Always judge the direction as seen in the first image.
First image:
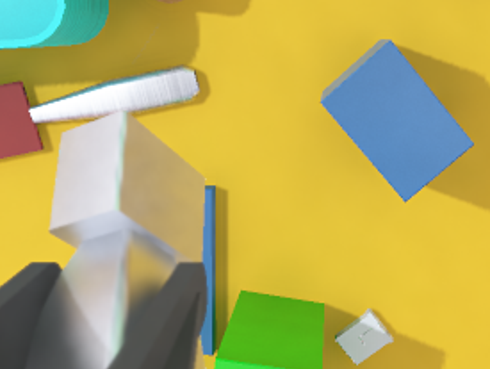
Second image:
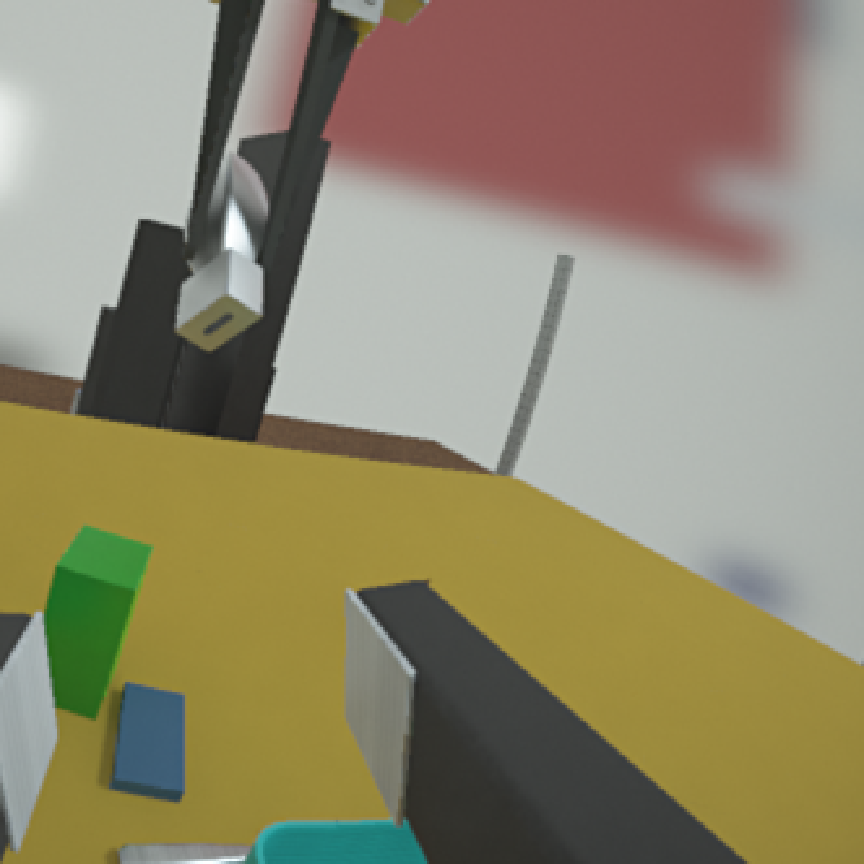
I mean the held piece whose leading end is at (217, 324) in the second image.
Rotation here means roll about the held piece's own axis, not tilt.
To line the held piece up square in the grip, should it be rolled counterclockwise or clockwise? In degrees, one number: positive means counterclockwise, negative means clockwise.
-25

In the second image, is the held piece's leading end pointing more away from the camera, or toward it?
toward
